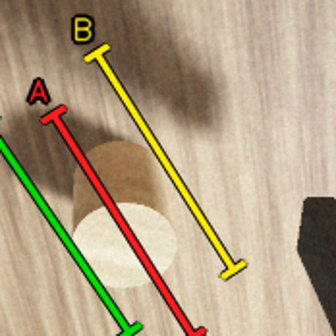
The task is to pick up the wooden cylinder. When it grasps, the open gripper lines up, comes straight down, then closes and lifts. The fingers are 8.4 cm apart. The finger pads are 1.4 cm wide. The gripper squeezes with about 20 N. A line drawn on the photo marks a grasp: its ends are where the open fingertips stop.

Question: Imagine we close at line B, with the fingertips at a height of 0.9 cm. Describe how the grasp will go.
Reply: It slips out as the fingers close.
